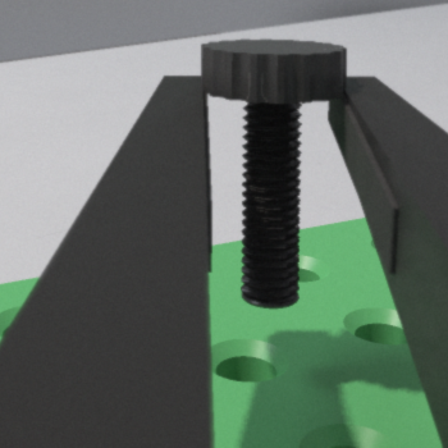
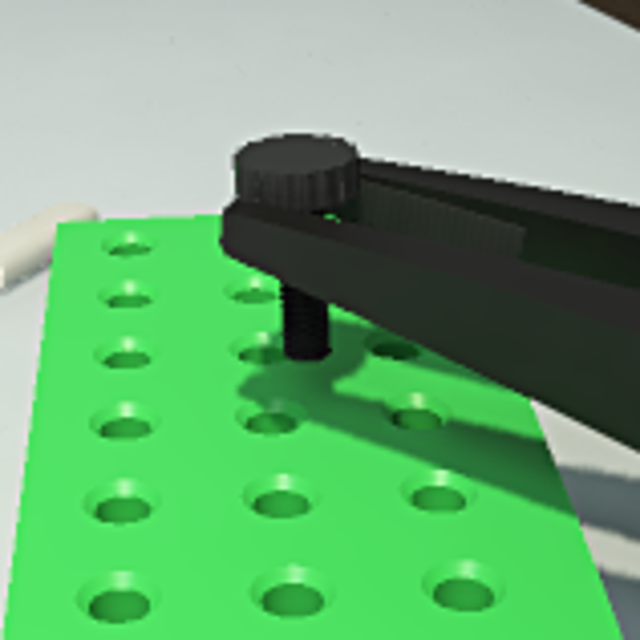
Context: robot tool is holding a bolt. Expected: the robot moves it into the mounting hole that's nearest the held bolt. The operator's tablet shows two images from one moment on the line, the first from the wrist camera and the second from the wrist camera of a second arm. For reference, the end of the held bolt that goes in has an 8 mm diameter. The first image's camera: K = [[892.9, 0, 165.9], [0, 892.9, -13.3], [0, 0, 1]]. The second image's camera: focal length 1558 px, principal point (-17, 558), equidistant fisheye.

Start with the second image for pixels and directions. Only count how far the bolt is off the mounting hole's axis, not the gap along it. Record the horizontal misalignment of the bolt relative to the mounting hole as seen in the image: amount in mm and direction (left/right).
5.9 mm right
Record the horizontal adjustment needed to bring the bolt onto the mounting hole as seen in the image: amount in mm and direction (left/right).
5.9 mm left
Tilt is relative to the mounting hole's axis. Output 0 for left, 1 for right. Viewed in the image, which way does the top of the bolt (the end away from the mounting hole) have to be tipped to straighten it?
1
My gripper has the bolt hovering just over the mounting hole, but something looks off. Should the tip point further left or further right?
Further left.
